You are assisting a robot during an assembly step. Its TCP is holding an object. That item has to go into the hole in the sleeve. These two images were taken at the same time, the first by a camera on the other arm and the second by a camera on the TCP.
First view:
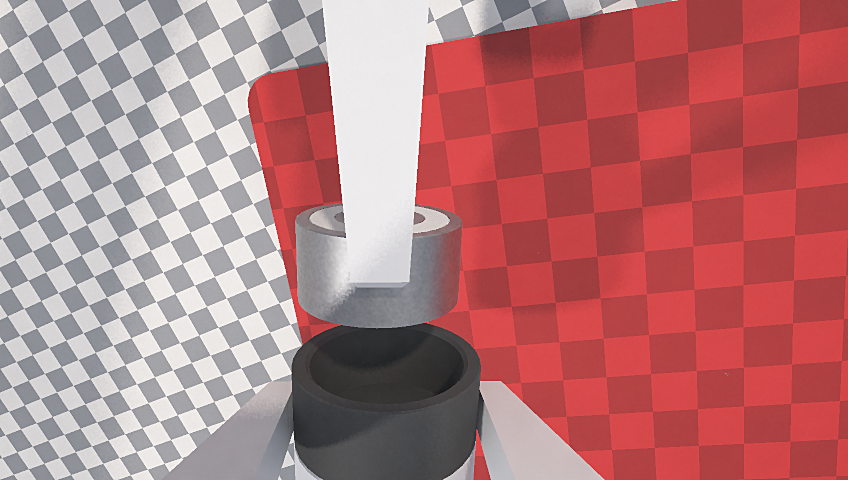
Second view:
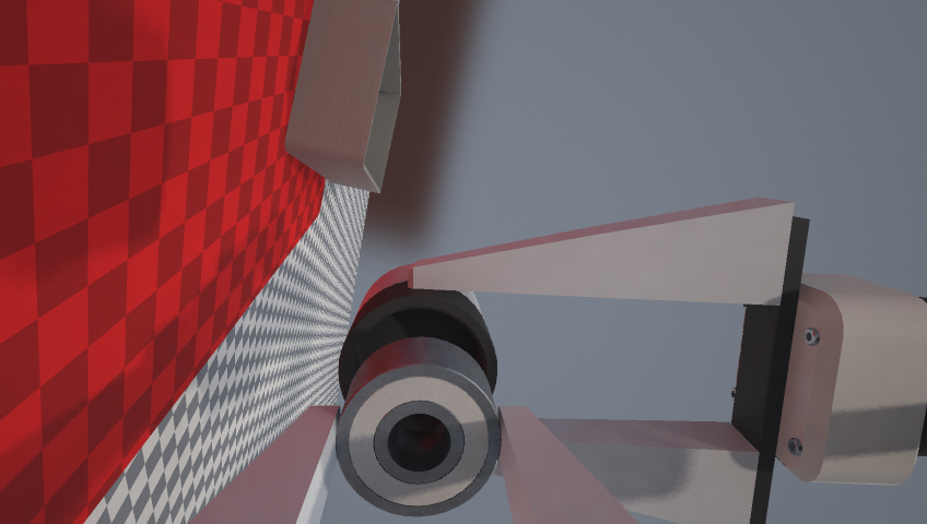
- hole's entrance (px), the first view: (387, 357)
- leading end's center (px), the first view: (379, 293)
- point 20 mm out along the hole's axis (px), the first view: (388, 283)
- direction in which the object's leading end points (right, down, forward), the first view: [-0.03, 0.97, 0.25]
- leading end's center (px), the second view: (420, 405)
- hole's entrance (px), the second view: (418, 372)
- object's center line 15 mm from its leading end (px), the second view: (419, 433)
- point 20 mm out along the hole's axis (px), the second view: (417, 401)
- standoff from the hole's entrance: 17.6 mm
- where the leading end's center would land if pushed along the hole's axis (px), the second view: (420, 379)
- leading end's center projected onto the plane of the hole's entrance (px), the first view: (378, 358)
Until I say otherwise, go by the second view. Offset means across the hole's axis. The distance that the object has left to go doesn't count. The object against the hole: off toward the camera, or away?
away
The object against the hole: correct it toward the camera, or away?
toward the camera
